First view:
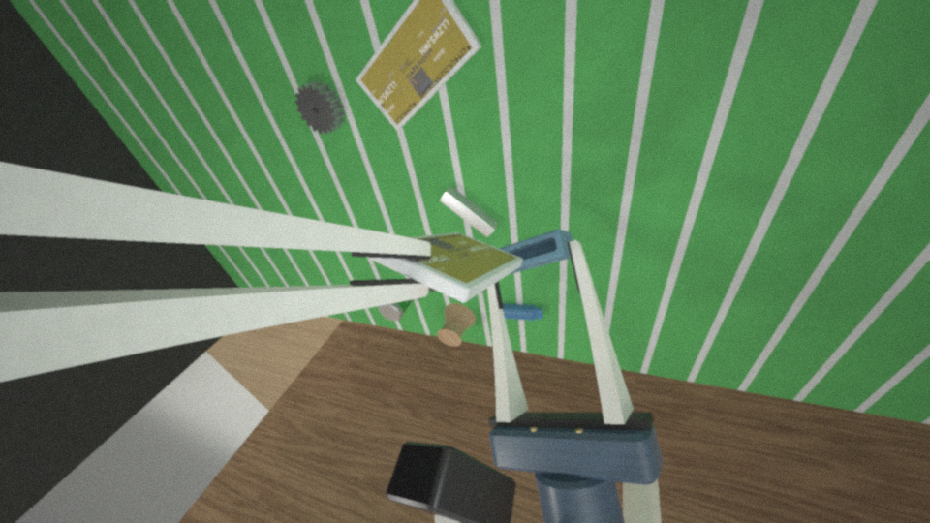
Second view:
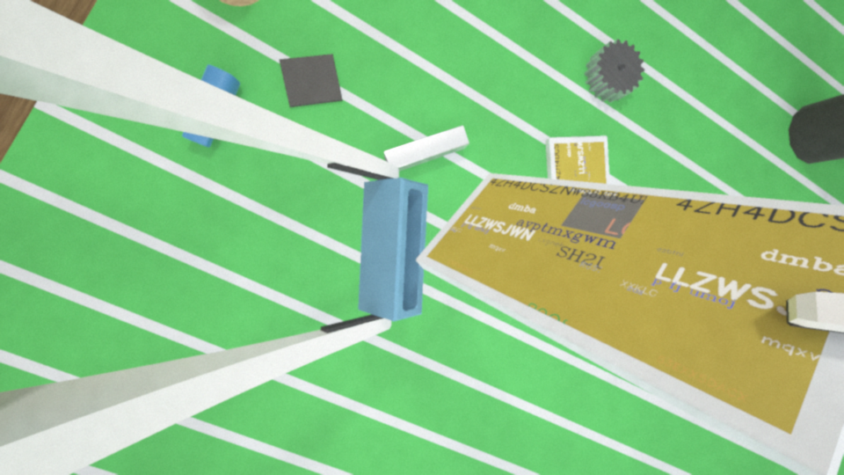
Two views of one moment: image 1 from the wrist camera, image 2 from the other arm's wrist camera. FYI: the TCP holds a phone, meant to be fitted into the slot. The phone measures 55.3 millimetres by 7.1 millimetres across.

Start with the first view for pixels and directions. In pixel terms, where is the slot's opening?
(520, 254)
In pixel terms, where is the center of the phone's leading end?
(488, 249)
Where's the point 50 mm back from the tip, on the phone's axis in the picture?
(463, 256)
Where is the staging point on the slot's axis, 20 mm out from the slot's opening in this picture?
(507, 252)
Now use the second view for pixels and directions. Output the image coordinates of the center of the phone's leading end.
(456, 218)
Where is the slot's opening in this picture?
(413, 250)
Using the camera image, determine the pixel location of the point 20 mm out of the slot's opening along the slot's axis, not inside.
(446, 253)
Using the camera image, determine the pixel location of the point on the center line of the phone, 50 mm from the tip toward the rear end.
(556, 247)
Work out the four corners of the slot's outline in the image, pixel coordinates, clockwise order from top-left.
(409, 188), (423, 191), (417, 308), (402, 311)
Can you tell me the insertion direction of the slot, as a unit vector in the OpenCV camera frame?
[-0.77, -0.06, 0.64]
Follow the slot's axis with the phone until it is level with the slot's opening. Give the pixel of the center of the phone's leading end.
(424, 218)
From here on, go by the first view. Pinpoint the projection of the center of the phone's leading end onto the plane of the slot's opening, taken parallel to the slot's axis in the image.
(501, 250)
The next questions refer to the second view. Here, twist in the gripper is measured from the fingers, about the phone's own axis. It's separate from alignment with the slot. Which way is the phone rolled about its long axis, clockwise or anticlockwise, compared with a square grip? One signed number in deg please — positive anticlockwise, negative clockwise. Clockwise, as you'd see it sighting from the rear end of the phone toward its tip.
-18.5
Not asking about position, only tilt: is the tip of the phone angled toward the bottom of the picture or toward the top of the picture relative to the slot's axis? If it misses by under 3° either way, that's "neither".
up
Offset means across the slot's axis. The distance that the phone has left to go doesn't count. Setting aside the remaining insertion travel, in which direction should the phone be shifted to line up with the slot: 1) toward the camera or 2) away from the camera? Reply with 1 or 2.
1
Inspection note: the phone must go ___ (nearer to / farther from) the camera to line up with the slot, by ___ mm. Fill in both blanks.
Nearer to, 7.2 mm
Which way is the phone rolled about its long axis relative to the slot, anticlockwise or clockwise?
clockwise
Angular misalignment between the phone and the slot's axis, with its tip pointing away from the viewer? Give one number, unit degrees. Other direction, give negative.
12.2
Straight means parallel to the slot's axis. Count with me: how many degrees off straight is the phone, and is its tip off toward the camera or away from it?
12.2 degrees, away from the camera.
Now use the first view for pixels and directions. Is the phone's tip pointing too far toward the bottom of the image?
No
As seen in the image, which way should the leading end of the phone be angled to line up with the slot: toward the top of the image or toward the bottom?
bottom
